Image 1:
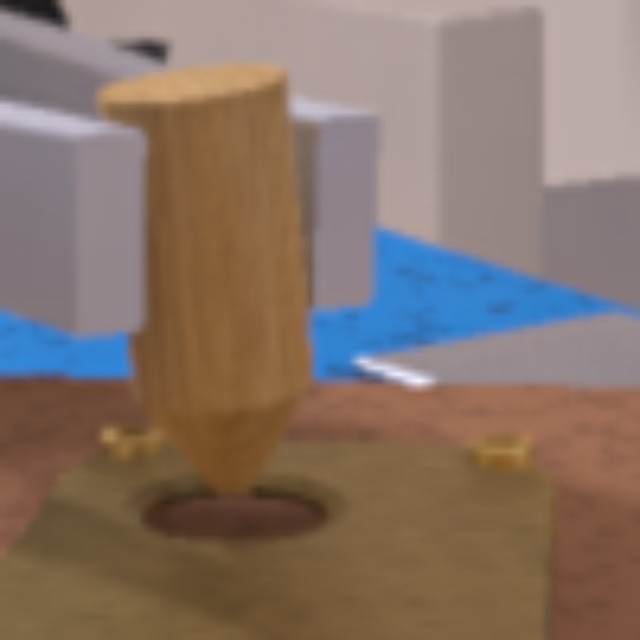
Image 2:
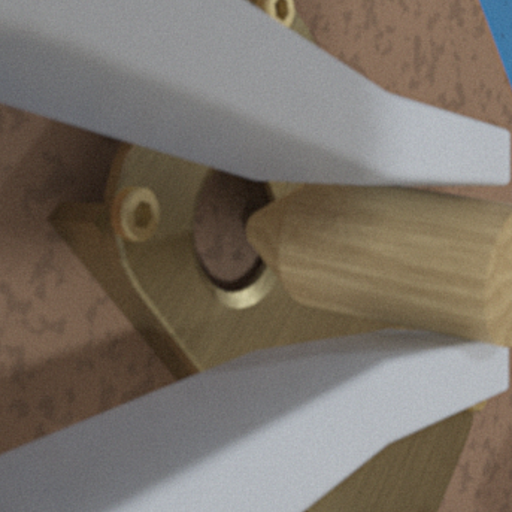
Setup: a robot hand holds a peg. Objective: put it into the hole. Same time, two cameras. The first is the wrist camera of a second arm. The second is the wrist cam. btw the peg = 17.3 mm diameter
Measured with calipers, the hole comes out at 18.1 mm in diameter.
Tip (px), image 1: (234, 486)
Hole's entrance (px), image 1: (234, 505)
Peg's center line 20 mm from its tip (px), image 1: (213, 286)
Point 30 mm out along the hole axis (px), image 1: (228, 199)
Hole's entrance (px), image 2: (244, 227)
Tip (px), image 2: (256, 228)
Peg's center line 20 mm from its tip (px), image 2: (381, 251)
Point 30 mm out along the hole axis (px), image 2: (439, 242)
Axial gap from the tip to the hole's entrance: 1.9 mm
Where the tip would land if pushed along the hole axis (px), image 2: (244, 227)
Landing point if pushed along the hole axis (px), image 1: (234, 505)

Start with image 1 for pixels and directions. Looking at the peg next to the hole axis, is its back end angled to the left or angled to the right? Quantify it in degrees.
4.5 degrees left

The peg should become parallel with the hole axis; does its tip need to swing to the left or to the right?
Left

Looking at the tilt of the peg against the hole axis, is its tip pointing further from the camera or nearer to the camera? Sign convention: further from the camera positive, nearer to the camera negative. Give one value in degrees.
2.3

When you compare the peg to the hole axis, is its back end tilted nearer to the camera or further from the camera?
Nearer

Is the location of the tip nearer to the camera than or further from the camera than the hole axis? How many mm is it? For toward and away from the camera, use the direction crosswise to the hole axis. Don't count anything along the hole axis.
0.0 mm

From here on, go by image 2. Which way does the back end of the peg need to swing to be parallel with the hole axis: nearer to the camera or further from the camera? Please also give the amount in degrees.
0.3 degrees further
